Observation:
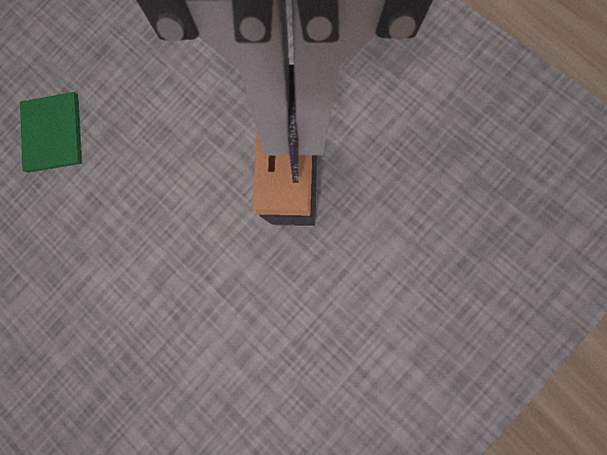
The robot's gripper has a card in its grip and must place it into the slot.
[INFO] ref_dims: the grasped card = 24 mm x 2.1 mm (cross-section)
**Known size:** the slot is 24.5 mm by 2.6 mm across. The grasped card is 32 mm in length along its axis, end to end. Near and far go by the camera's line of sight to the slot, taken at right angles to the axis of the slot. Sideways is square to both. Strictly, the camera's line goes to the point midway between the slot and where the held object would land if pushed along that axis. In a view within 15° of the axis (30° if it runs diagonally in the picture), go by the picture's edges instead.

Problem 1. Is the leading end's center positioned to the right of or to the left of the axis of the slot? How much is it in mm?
right, 6.6 mm
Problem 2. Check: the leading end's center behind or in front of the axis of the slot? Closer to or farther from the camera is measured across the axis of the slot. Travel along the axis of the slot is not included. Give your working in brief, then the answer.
Leading end at [295, 152], slot at [272, 141]
Gap along the axis ≈ 4.7 mm
Pushed straight in, it lands at [297, 156]
Its miss has a component of 22.9 px toward the viewer
Scale that way ≈ 2.5 px/mm
Offset = 22.9 / 2.5 = 9.2 mm
Final answer: in front
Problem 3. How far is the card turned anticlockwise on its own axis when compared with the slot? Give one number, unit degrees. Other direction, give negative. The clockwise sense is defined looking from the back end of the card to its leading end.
2
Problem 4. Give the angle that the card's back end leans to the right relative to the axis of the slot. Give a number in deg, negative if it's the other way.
6
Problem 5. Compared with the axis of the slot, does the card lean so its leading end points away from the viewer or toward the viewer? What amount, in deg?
toward, 3°
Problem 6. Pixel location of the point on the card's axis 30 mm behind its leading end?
[292, 107]
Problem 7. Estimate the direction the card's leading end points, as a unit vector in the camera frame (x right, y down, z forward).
[0.01, 0.19, 0.98]
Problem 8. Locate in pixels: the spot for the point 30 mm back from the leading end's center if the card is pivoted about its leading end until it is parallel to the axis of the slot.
[284, 115]
